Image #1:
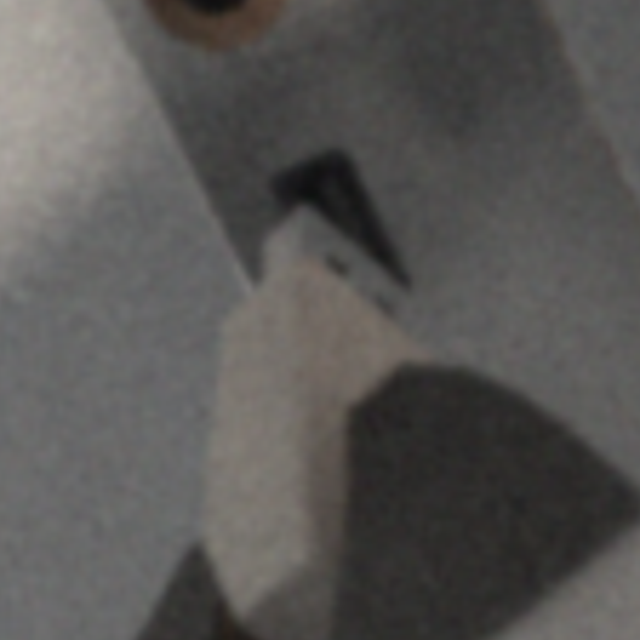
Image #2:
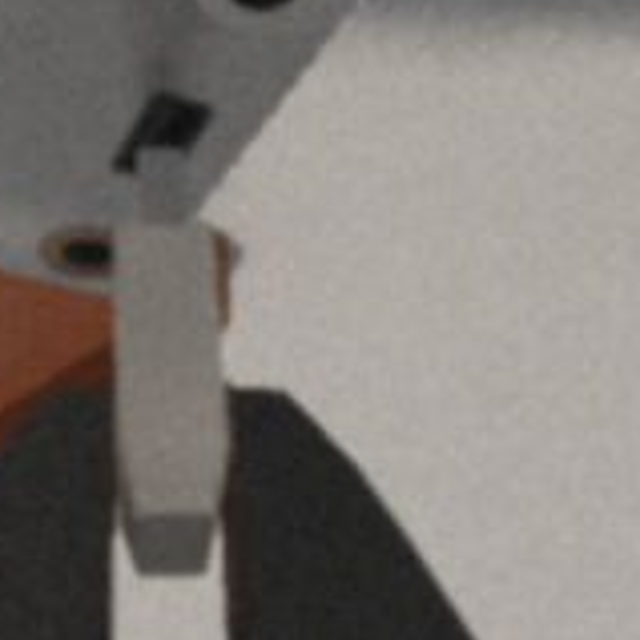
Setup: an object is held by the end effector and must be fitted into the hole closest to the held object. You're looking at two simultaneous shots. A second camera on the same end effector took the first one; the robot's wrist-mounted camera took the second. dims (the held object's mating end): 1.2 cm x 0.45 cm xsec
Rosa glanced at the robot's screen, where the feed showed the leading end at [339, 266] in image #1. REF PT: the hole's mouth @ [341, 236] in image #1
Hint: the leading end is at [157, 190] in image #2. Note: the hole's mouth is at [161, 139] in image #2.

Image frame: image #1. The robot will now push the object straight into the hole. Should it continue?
No. Swing the object's tail end 4° left and 8° towards the camera, pivoting on its leading end. Twist it 21° clockwise, as seen from its tail end. Then slide it straight in.
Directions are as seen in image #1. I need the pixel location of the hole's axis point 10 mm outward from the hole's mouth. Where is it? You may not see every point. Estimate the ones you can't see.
[335, 284]
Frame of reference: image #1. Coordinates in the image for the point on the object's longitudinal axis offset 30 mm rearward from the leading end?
[343, 513]
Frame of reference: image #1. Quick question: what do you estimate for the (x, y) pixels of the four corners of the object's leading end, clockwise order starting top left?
[264, 238], [304, 201], [413, 294], [373, 329]
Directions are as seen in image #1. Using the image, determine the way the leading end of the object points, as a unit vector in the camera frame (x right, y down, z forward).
[-0.01, -0.38, 0.92]
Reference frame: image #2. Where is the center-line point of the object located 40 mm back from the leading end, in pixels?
[172, 532]
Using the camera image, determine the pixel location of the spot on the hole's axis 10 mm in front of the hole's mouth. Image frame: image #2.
[158, 217]
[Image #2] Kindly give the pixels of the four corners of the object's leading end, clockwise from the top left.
[136, 148], [181, 147], [177, 229], [135, 229]
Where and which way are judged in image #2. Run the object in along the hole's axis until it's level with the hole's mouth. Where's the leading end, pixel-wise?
[159, 139]
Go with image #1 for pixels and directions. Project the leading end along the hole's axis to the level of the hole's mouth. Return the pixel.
[343, 235]
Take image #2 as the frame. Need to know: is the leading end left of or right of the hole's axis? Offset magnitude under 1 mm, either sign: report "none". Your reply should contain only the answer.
none
